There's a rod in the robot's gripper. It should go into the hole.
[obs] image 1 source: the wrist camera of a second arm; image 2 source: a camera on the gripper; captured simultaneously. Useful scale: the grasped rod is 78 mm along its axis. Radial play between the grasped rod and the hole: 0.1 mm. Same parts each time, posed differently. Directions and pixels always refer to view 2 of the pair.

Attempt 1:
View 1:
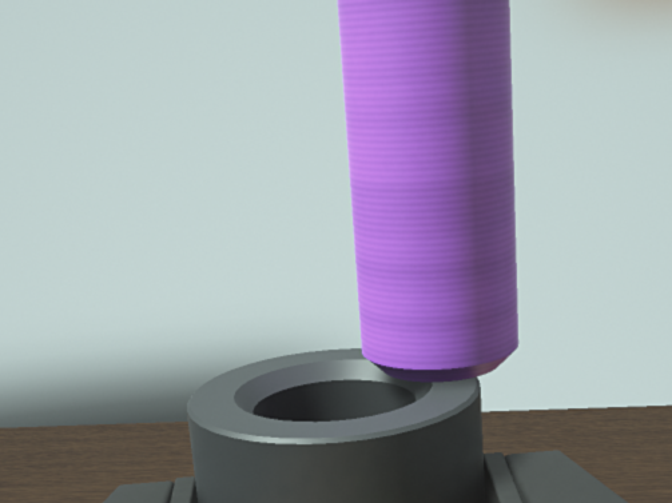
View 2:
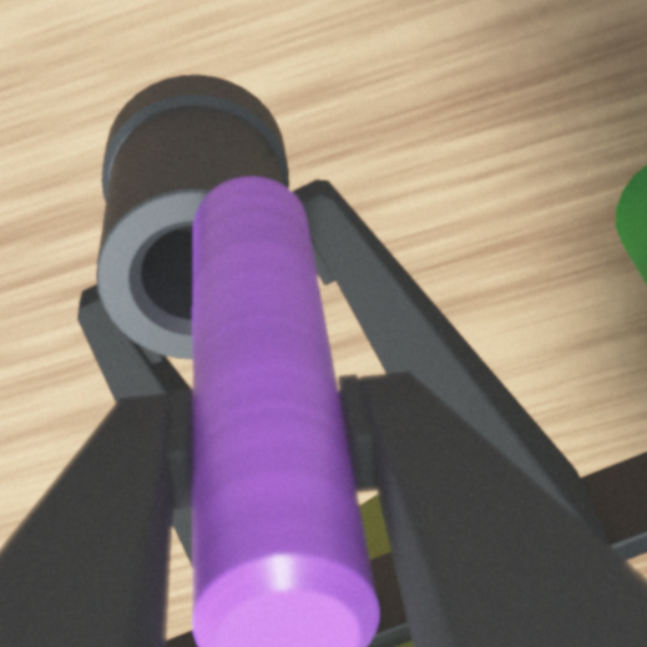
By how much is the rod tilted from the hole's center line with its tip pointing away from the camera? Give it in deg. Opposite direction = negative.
0
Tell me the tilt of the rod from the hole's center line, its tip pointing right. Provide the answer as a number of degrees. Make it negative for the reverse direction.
0
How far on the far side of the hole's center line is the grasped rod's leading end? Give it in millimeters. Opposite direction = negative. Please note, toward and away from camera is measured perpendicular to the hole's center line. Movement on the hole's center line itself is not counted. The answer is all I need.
-9.8
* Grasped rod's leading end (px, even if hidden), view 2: [249, 222]
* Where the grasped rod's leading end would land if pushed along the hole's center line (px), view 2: [249, 221]
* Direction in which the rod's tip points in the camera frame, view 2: [-0.06, -0.55, 0.83]

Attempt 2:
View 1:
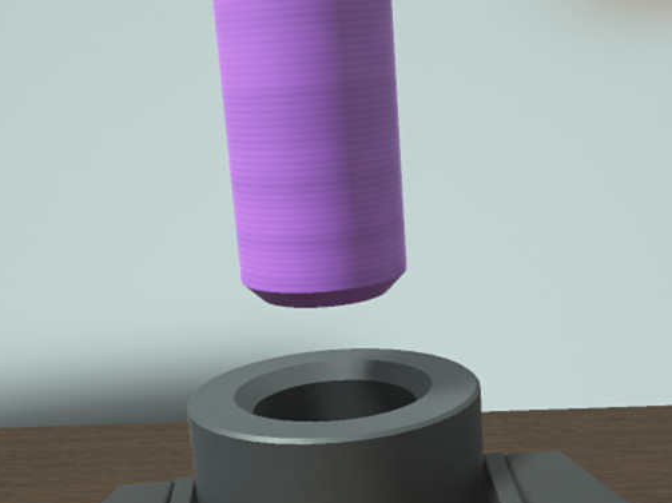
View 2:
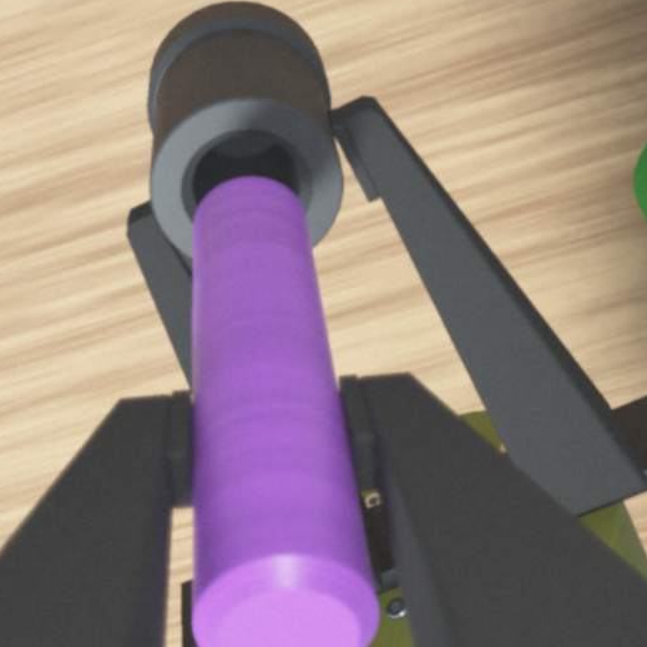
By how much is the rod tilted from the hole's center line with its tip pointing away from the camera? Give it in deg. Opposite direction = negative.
0
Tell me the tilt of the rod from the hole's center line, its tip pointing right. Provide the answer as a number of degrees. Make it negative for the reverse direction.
0
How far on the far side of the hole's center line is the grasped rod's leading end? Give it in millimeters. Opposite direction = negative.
0.0
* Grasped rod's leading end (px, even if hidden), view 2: [249, 222]
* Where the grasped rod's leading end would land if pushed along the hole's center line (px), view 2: [247, 191]
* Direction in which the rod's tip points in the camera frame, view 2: [-0.06, -0.55, 0.83]
